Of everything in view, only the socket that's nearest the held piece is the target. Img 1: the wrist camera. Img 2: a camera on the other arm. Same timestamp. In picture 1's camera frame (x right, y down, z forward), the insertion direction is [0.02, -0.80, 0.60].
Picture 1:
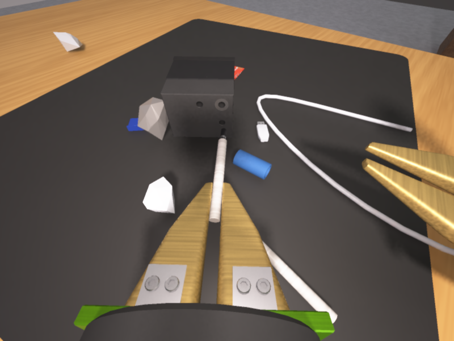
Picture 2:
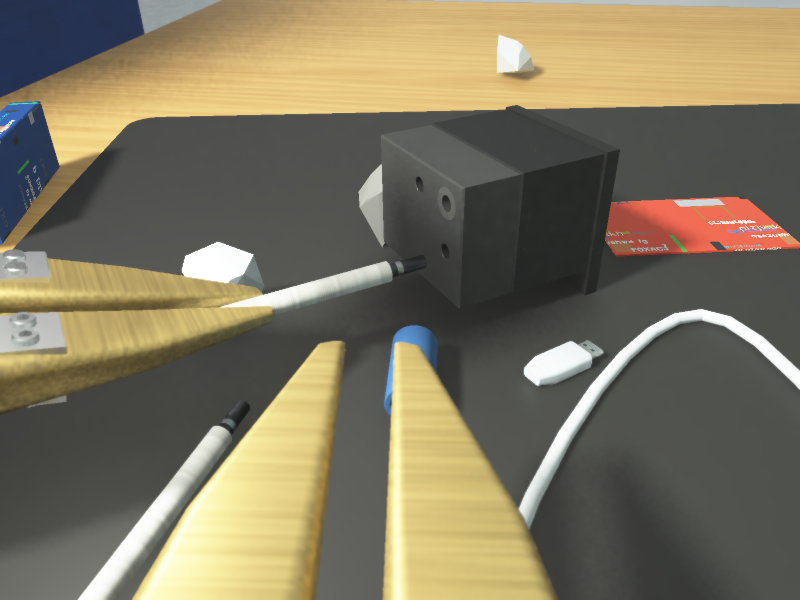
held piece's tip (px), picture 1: [223, 130]
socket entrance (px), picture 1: [222, 122]
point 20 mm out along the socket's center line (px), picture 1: [221, 137]
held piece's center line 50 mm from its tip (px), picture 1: [218, 177]
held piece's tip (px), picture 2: [423, 261]
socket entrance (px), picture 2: [445, 251]
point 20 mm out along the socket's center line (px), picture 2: [395, 265]
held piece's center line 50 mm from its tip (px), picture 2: [286, 300]
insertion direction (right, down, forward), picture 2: [0.88, -0.27, 0.40]
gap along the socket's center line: 9.9 mm
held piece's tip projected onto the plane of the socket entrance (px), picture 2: [448, 254]
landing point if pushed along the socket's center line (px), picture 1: [224, 122]

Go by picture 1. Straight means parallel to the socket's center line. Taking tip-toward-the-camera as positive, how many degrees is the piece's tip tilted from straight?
2 degrees

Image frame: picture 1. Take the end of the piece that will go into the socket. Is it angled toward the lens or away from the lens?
Toward the lens

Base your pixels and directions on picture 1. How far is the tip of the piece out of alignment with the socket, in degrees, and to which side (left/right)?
2 degrees, right

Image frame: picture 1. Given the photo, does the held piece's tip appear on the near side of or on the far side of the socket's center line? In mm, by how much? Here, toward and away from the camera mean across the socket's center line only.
far side, 0.1 mm

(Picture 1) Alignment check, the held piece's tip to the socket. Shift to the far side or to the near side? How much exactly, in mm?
near side, 0.1 mm

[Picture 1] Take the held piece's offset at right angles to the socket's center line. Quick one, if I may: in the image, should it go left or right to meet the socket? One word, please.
left
